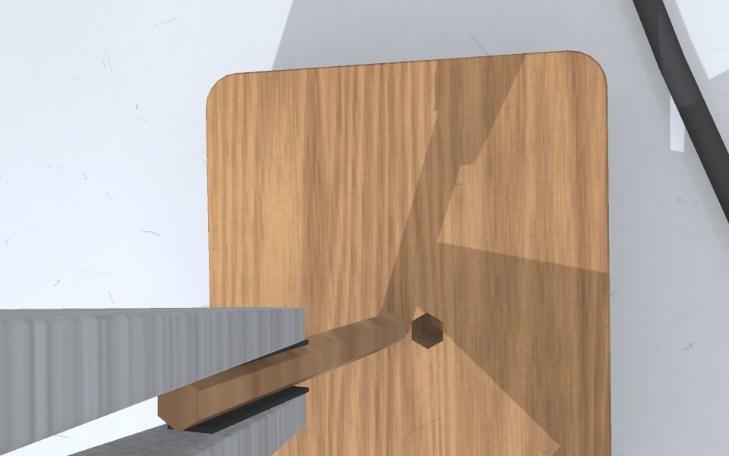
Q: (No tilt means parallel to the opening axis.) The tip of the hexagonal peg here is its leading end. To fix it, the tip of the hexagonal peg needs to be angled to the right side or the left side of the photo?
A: It needs to be angled to the left side.
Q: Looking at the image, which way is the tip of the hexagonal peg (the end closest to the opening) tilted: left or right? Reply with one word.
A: right
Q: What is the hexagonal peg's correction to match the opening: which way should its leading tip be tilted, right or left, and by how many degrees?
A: Left, 8 degrees
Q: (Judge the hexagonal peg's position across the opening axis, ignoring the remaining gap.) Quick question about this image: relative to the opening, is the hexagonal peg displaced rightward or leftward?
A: It's displaced leftward.
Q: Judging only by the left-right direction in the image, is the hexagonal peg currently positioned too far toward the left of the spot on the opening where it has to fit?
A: Yes
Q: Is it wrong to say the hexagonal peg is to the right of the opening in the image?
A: Yes
